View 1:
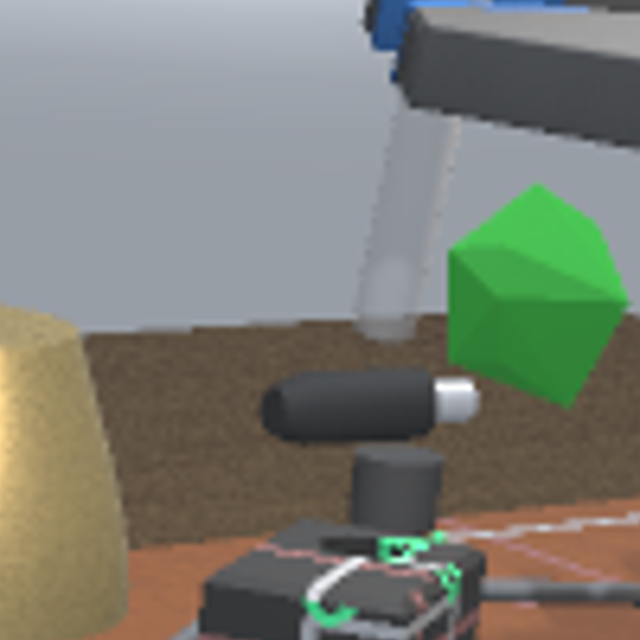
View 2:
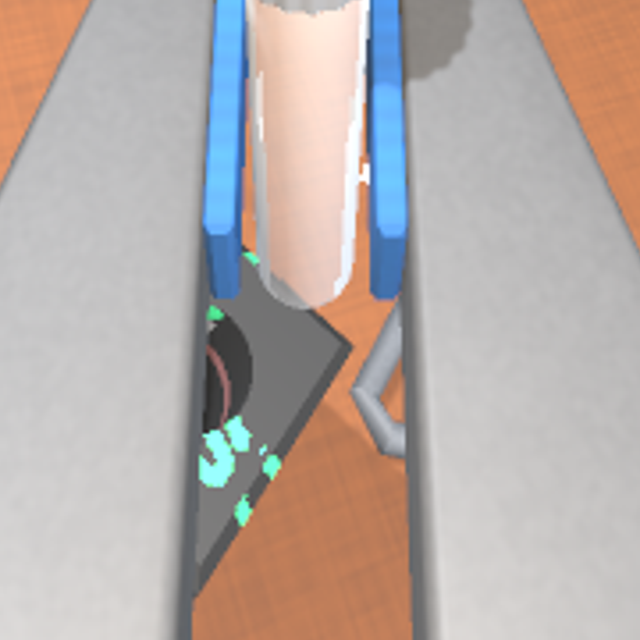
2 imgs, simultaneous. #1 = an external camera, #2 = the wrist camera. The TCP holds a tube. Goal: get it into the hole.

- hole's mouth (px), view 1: [362, 547]
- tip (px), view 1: [382, 328]
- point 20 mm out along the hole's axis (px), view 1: [380, 394]
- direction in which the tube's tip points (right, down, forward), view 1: [-0.11, 0.75, 0.65]
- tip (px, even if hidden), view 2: [305, 262]
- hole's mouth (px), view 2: [195, 366]
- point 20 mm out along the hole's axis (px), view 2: [256, 293]
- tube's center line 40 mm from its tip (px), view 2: [307, 22]
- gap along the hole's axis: 0.0280 m
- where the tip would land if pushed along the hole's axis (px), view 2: [214, 367]
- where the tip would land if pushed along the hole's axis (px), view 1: [357, 543]

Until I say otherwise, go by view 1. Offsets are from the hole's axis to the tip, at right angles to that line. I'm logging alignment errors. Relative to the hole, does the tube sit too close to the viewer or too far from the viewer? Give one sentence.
It sits too far from the viewer.

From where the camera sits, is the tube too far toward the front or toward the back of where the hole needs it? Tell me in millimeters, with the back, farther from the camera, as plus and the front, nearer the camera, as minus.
+1.7 mm

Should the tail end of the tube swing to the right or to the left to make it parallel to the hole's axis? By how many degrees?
left, 5°

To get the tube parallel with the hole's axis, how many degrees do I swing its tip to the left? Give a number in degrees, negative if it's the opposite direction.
-5

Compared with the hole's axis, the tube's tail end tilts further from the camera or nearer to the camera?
nearer

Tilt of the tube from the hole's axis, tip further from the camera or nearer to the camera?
further
